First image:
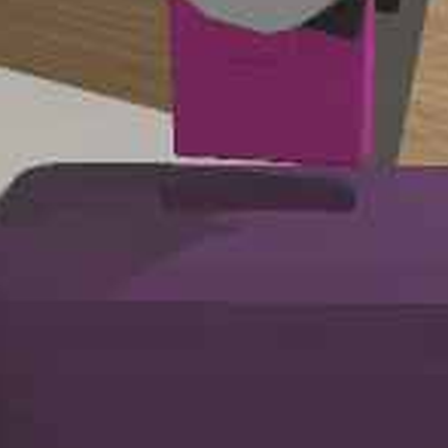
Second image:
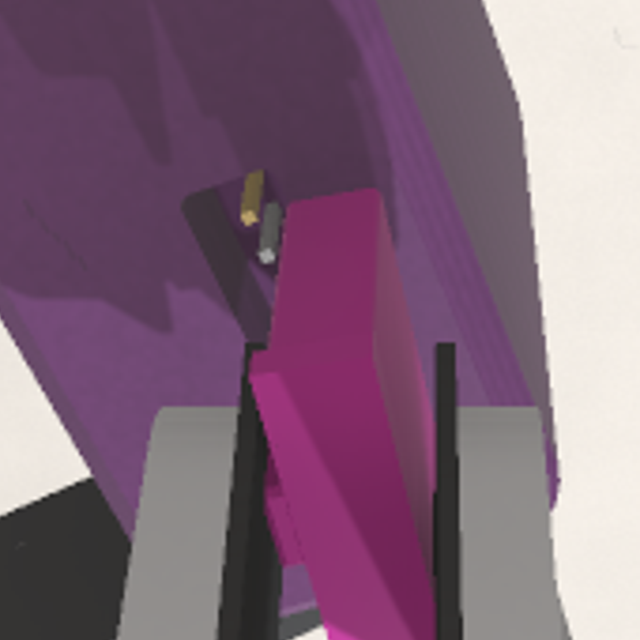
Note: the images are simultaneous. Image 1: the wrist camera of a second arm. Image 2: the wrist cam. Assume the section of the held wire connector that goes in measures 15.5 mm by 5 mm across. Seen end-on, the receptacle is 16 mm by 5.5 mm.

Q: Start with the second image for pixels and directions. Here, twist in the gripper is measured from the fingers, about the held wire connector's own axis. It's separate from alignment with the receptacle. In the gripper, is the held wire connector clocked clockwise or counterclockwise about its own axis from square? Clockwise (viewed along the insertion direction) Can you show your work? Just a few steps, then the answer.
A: Across its leading end, its midline runs from (319, 329) to (409, 313)
Square in the fingers, that would run from (317, 321) to (410, 321)
So it's rolled about 11° counterclockwise
Answer: counterclockwise
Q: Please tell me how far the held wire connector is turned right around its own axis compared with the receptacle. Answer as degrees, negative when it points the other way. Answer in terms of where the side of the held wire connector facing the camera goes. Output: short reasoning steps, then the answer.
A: Across its leading end, its midline runs from (319, 329) to (409, 313)
Matched to the receptacle, that would run from (321, 335) to (407, 307)
So it's rolled about 9° right
Answer: +9
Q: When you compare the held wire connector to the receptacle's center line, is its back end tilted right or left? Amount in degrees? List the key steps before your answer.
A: Leading end at (364, 321)
10 mm back along its center line: (358, 423)
If it were straight, that would be at (359, 424)
The difference has a component of 1.0 px left
At about 20.16 px/mm, that's 1.0 / 20.16 = 0.0 mm
Its back end leans asin(0.0 / 10) = 0° that way
Answer: 0 degrees
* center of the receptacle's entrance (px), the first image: (256, 198)
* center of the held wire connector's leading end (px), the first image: (272, 153)
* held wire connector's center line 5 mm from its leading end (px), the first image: (272, 91)
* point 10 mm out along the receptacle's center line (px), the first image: (255, 71)
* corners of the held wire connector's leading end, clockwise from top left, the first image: (187, 138), (370, 148), (361, 168), (172, 157)
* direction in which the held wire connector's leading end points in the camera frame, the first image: [0.01, 0.85, 0.53]
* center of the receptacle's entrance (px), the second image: (283, 307)
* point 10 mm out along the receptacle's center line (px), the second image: (271, 407)
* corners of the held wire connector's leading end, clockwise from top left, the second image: (284, 200), (379, 183), (436, 431), (350, 445)
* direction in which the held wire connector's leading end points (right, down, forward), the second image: [0.01, -0.61, 0.79]
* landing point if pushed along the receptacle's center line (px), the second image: (365, 300)
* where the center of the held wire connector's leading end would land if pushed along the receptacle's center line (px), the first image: (272, 180)
